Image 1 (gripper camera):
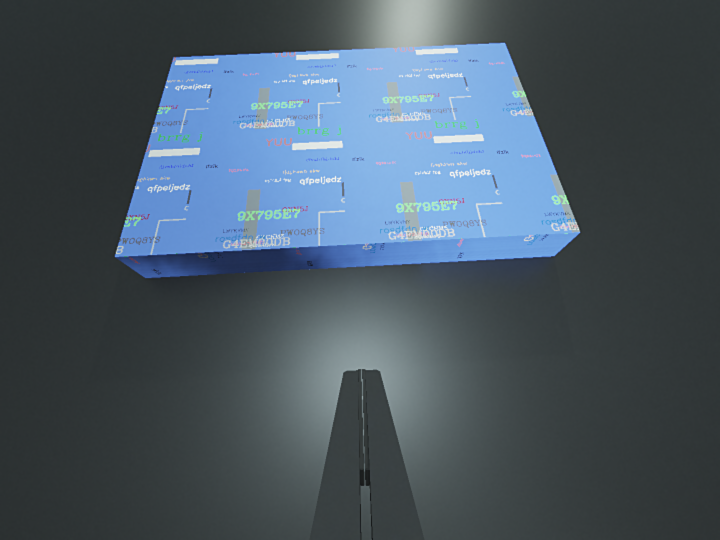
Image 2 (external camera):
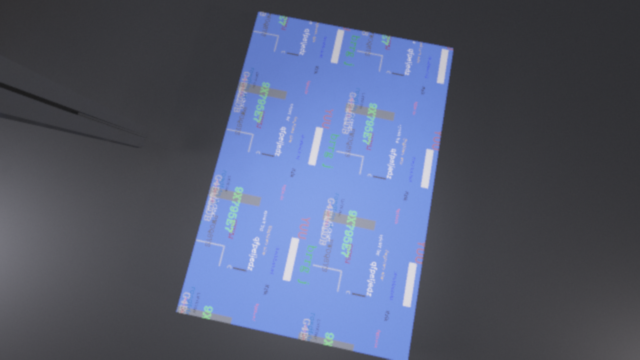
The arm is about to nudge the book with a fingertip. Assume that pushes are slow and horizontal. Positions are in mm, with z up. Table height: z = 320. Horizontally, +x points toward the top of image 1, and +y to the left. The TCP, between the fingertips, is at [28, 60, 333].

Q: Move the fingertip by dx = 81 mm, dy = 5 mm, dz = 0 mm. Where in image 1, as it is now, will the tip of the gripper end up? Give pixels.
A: [350, 190]

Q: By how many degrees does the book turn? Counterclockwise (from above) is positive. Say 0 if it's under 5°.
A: 0

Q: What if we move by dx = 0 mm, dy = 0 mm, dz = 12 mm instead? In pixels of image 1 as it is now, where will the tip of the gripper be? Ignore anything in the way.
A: [361, 370]
